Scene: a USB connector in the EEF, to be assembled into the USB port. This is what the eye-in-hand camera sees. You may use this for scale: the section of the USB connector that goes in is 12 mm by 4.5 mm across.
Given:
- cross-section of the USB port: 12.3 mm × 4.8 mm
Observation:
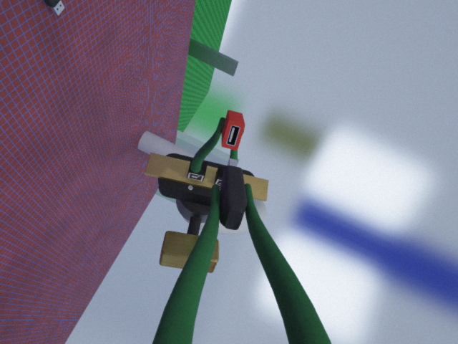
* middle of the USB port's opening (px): (233, 135)
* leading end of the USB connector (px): (230, 168)
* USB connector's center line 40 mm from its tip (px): (233, 209)
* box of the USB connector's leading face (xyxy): [224, 158, 236, 178]
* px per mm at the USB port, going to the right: 1.6
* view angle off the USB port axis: 20 deg
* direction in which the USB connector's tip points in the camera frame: [-0.02, -0.46, 0.89]
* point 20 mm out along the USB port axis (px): (234, 147)
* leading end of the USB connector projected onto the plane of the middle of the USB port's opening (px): (229, 150)
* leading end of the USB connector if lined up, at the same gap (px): (235, 152)
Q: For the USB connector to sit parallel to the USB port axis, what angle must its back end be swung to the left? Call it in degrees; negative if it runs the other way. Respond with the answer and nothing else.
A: 0
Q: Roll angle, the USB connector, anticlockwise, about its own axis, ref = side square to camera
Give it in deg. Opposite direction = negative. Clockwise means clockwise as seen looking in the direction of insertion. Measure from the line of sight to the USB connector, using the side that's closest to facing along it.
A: -17
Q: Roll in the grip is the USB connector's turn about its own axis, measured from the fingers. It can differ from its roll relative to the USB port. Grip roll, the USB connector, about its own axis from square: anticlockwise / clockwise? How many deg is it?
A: clockwise, 14 deg
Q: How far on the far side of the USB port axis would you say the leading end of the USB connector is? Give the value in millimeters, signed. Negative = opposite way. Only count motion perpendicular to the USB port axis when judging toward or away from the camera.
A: 9.5
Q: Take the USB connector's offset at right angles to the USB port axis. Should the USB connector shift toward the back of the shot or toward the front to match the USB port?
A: Toward the front
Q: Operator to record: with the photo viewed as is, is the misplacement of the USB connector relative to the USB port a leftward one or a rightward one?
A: Leftward
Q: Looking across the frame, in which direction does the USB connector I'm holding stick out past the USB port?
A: To the left.
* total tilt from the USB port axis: 0 deg
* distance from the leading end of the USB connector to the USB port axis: 10.0 mm
